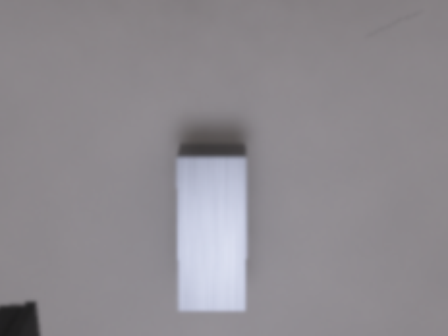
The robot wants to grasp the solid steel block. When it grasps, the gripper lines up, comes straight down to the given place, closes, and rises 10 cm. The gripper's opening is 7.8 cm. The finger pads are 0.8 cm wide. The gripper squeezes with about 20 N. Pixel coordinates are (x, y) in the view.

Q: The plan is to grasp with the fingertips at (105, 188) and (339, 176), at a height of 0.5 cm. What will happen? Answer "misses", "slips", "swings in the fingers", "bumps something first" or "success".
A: success
